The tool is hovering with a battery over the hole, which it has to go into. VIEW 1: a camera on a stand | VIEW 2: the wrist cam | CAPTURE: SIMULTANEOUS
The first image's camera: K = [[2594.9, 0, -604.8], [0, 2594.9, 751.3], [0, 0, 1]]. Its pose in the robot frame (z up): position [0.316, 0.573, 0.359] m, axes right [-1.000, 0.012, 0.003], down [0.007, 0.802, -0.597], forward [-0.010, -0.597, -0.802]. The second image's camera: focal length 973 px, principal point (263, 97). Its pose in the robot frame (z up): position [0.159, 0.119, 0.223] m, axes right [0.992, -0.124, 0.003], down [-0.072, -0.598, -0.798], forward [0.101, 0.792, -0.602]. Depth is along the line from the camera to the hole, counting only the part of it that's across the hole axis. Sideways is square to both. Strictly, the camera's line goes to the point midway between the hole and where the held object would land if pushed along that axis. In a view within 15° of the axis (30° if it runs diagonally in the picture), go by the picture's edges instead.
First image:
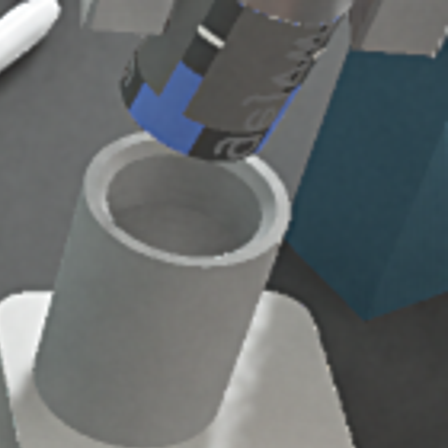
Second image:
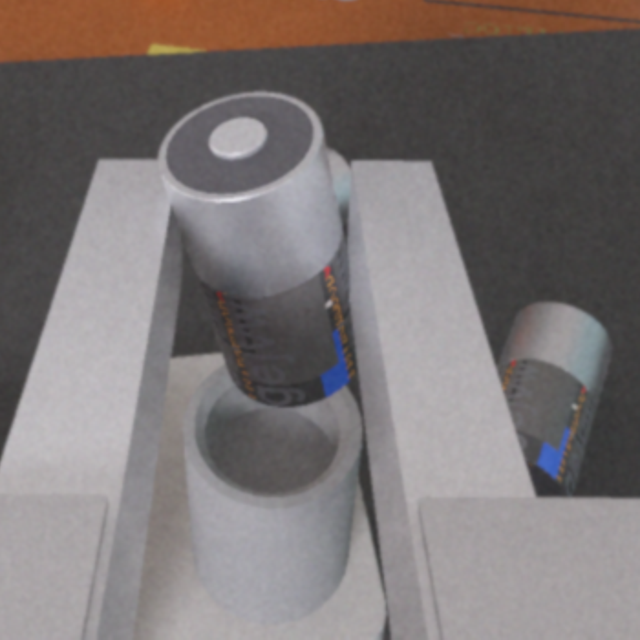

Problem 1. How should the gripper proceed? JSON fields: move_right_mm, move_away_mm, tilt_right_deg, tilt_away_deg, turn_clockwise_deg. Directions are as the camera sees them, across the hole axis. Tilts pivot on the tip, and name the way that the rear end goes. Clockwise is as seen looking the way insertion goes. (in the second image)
{"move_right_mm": -3.9, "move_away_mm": -2.3, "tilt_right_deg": 11, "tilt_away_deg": 0, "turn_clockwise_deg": 0}
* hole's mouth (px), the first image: (186, 196)
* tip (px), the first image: (193, 108)
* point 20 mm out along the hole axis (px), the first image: (216, 103)
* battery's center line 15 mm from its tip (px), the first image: (235, 37)
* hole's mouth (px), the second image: (272, 424)
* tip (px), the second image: (295, 348)
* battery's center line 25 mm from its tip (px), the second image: (269, 254)
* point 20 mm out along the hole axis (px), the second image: (273, 359)
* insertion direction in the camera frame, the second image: [0.00, 0.80, 0.60]
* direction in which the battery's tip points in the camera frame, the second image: [0.19, 0.79, 0.58]
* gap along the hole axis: 20.4 mm
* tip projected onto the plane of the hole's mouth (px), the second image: (292, 415)
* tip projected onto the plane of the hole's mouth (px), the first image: (163, 202)
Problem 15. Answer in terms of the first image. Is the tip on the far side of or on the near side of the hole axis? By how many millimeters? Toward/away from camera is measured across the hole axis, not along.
3.1 mm to the near side
